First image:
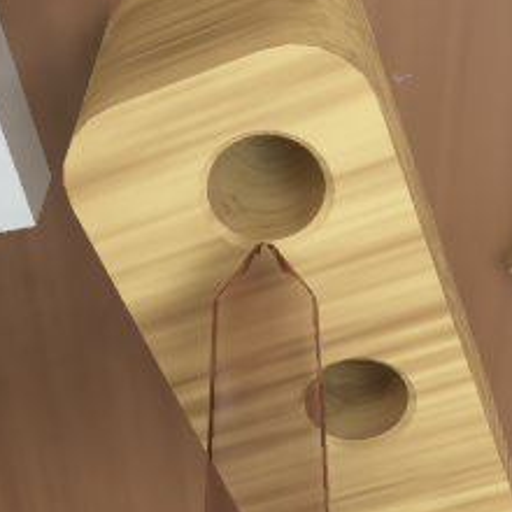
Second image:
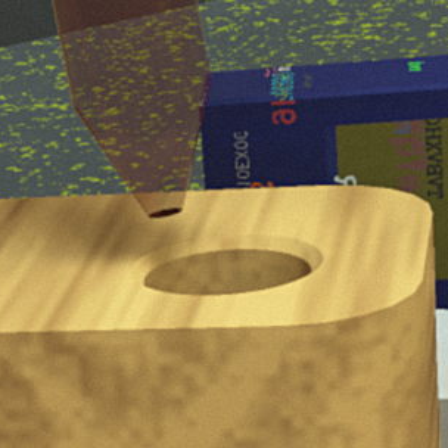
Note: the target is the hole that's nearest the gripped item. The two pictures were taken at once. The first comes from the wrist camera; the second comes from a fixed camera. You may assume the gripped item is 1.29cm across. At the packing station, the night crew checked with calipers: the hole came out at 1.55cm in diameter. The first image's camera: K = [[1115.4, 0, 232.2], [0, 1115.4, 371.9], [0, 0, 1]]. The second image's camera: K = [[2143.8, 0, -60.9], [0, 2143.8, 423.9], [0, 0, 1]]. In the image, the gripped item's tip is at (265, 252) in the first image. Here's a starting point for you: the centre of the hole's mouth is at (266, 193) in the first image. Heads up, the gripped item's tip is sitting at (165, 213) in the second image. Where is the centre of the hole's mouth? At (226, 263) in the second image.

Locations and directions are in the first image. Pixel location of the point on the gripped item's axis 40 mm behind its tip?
(266, 492)
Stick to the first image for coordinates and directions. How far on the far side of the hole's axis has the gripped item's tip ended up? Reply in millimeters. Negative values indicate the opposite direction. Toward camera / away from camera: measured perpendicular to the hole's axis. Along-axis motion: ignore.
+6.1
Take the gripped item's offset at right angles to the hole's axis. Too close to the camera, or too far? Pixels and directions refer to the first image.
Too far.
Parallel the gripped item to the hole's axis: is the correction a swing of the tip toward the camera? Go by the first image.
no
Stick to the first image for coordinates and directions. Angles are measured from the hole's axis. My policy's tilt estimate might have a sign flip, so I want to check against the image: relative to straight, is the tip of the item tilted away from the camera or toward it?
The tip is tilted toward the camera.
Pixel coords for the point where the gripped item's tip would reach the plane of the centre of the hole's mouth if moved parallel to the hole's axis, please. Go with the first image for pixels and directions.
(265, 234)
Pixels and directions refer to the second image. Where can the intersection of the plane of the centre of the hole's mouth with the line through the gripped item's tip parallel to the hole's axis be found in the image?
(169, 257)
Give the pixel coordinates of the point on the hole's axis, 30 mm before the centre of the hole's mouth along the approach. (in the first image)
(266, 327)
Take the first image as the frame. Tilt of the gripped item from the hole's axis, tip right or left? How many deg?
0°
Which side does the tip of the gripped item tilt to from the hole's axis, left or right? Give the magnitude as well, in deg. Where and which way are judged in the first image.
0°
